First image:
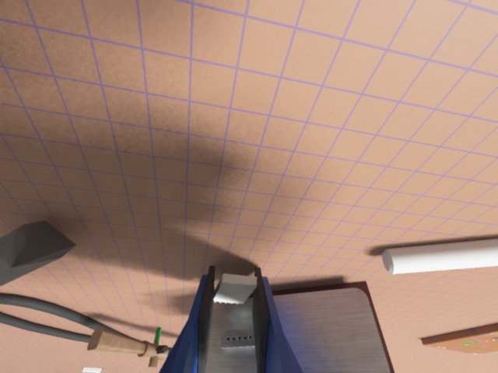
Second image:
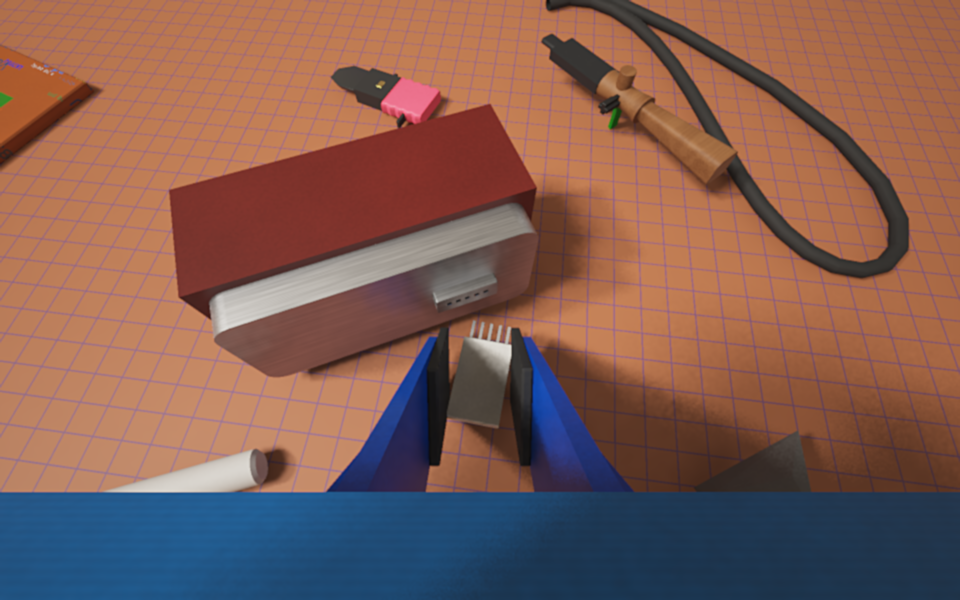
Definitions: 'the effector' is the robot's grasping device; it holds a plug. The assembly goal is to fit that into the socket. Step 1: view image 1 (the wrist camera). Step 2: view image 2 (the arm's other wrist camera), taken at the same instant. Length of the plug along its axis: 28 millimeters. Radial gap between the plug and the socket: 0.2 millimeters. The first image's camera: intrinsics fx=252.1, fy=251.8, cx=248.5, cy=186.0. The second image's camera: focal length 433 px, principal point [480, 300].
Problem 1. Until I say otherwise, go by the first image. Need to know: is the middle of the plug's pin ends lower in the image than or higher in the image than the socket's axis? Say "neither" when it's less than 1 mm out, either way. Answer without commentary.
higher
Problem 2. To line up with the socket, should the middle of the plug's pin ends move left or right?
right
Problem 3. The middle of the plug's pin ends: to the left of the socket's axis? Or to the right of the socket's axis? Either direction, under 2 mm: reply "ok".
left
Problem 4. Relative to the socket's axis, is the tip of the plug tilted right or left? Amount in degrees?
32° left
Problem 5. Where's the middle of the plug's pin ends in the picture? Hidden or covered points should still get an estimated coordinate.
[225, 302]
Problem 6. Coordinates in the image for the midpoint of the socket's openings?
[239, 337]
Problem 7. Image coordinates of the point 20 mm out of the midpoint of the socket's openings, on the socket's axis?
[222, 326]
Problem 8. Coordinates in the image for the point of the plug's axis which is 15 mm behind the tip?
[232, 291]
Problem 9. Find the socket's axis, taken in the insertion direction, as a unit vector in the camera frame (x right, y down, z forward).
[0.29, 0.64, 0.71]
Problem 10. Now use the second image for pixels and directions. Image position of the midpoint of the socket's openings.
[467, 297]
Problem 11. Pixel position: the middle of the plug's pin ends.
[491, 324]
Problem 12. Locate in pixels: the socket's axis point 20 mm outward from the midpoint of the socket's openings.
[496, 367]
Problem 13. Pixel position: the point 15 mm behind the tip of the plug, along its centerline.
[481, 374]
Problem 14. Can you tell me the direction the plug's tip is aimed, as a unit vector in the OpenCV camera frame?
[0.19, -0.88, 0.43]
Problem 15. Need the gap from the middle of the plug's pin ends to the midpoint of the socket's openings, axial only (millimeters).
4
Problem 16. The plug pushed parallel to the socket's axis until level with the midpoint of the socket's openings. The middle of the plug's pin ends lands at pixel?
[486, 312]
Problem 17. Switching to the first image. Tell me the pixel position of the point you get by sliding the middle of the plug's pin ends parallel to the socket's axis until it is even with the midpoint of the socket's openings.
[228, 305]
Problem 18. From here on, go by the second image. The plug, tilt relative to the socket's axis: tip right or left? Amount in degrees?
32° right
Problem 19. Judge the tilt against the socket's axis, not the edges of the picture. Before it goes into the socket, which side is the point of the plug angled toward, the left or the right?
It's angled toward the right.
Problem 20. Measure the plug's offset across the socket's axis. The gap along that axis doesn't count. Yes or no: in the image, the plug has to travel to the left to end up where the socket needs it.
Yes
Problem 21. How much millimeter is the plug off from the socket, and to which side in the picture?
3 mm to the right
